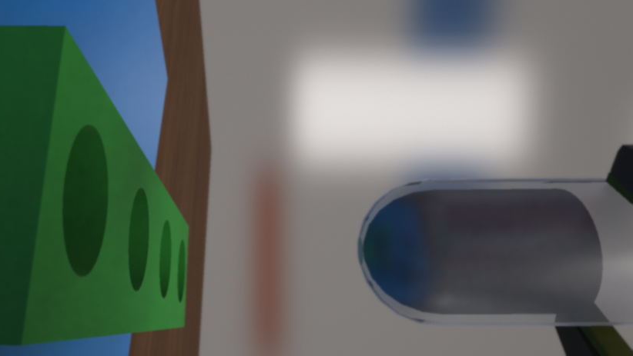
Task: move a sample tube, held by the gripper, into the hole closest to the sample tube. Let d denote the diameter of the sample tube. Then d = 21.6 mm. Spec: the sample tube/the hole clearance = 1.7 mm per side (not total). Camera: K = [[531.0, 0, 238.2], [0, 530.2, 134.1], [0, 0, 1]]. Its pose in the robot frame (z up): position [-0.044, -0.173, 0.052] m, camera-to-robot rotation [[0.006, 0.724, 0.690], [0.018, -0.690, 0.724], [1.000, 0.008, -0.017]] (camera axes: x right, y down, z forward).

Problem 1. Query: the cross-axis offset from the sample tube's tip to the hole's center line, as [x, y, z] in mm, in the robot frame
[0.1, 9.6, 0.0]
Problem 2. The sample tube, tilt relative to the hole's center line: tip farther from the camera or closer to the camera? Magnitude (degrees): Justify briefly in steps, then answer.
If it were straight, the sample tube would be seen about 102° from end-on
It's seen about 101° from end-on
Its tail end leans 102 - 101 = 1° closer to the camera, so its tip points farther from the camera
Answer: farther, 1°
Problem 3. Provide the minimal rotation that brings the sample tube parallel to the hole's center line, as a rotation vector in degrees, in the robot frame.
[0, 1, 0]
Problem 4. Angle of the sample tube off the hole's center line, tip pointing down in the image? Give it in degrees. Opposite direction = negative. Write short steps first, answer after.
Tip at [360, 251]
30 mm back along its center line: [561, 249]
If it were straight, that would be at [560, 253]
The difference has a component of 3.8 px up in the image
At about 6.81 px/mm, that's 3.8 / 6.81 = 0.6 mm
Its tail end leans asin(0.6 / 30) = 1° that way, so its tip points down in the image
Answer: 1
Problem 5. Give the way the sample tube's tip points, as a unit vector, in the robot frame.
[0.02, -0.01, -1.00]
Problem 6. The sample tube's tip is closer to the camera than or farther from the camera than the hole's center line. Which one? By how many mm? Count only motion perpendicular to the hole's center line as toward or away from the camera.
closer, 5.8 mm
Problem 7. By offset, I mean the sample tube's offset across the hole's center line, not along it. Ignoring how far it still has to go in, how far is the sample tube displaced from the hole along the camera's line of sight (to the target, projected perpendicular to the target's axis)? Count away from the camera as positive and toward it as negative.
-5.8 mm
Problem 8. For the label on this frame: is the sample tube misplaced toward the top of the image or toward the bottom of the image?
Bottom
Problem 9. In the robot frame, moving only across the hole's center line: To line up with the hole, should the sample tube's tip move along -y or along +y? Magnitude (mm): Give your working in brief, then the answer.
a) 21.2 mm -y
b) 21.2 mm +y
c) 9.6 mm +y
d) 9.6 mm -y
Move down in the image ≈ -7.6 mm, along [0.60, -0.80, 0.00]
Move farther from the camera ≈ 5.8 mm, along [0.80, 0.60, 0.00]
y: -7.6 × -0.8 + 5.8 × 0.6 = 9.6 mm
Answer: c
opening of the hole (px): [88, 199]
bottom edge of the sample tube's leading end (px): [360, 265]
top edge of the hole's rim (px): [92, 125]
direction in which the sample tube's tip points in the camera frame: [-1.00, 0.01, 0.03]
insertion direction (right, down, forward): [-1.00, -0.01, 0.02]
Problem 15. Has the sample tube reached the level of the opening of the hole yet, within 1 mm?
no
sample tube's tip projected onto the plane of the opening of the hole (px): [74, 247]
